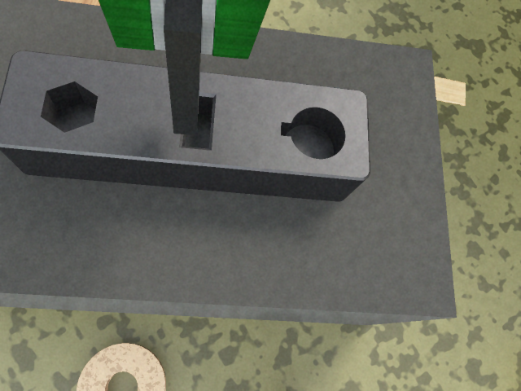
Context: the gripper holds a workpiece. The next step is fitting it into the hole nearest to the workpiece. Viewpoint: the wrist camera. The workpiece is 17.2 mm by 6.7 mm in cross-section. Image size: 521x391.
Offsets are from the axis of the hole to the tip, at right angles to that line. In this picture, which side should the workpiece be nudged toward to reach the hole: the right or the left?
It should be nudged toward the right.
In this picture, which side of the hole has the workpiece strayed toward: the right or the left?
It has strayed toward the left.
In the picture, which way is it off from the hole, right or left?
left
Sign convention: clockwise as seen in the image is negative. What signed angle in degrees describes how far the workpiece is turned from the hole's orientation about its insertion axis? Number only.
2
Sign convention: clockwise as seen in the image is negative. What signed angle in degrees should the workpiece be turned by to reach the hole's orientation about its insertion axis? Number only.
-2
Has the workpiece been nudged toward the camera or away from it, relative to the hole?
Toward it
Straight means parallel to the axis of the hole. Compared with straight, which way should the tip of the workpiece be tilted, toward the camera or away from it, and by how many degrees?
Toward the camera, 4°
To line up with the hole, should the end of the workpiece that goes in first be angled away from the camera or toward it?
toward
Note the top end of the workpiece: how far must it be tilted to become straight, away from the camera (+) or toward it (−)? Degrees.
4°
